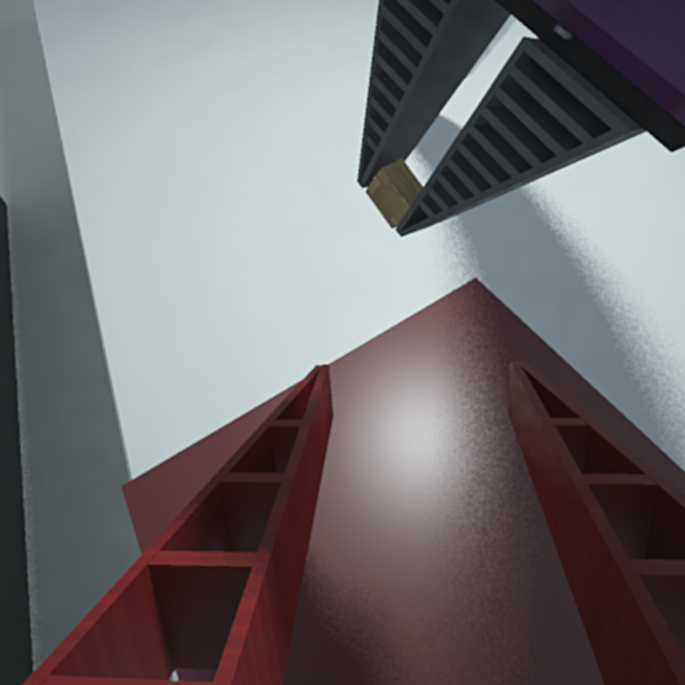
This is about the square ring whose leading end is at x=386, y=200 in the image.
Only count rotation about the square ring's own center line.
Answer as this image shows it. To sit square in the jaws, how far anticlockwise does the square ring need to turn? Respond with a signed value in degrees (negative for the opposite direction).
+13

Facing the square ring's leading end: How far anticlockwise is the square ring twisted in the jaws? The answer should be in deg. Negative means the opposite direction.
-13

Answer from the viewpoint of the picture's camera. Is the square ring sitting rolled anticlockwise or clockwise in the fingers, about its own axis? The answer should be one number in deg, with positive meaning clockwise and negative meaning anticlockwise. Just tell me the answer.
+13
